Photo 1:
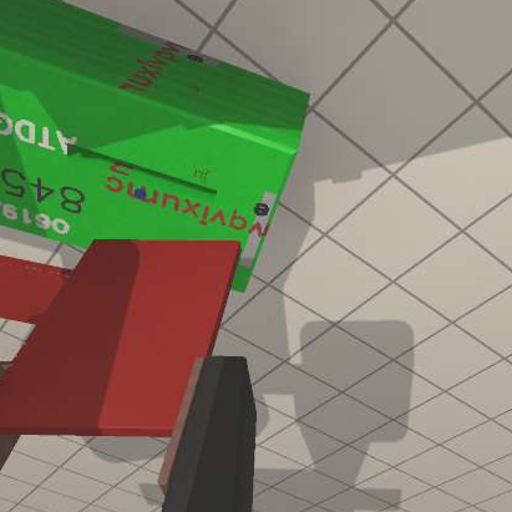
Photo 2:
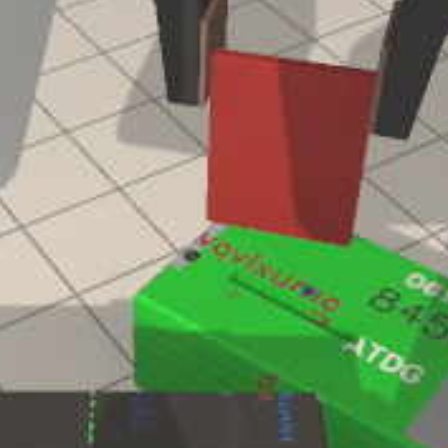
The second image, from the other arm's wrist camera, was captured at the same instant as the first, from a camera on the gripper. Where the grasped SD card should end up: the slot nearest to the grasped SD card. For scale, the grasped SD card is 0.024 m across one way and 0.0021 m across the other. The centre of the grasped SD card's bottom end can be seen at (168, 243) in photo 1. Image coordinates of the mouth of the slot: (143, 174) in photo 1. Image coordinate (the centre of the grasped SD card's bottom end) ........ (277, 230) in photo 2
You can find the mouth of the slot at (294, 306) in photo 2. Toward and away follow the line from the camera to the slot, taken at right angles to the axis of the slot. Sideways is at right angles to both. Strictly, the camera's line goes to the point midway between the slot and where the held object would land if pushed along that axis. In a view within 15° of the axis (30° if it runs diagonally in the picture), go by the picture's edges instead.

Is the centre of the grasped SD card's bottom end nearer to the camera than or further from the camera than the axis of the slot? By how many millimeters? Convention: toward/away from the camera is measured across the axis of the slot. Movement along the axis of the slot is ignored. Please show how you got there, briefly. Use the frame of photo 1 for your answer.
Photo 1: leading end at (168, 243), slot at (143, 174)
Photo 2: leading end at (277, 230), slot at (294, 306)
Let g be the gap along the axis, d the offset away from photo 1's camera, and s the offset to the right in photo 1
s ≈ 9.0 mm
In photo 1 it looks 7.6 mm out along the axis: 0.64 g + 0.77 d - 0.06 s = 7.6
In photo 2 it looks -4.4 mm across the axis (right is positive): 0.66 d - 0.76 s = -4.4
Solving: g = 8.3 mm, d = 3.7 mm
Answer: Further, 3.7 mm

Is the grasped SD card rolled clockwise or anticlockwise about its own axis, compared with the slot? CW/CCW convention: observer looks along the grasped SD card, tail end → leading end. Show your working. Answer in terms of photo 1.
Across its leading end, its midline runs from (96, 242) to (241, 244)
Matched to the slot, that would run from (93, 222) to (239, 263)
So it's rolled about 21° anticlockwise
Answer: Anticlockwise

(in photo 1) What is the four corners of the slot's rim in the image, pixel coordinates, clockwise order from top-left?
(67, 142), (217, 190), (213, 203), (66, 157)

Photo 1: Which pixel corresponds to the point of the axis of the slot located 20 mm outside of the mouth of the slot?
(89, 253)

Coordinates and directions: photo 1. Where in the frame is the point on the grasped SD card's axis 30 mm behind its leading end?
(87, 414)

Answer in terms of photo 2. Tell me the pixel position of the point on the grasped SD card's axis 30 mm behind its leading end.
(293, 74)

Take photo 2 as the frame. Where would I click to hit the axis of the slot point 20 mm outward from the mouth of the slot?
(307, 214)

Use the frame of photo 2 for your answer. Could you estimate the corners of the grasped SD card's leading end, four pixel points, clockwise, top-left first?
(209, 213), (351, 239), (349, 248), (205, 221)

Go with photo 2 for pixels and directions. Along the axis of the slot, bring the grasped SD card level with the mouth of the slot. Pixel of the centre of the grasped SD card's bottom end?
(273, 266)

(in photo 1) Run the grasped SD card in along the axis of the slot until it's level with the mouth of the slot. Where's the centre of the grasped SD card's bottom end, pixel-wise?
(183, 213)
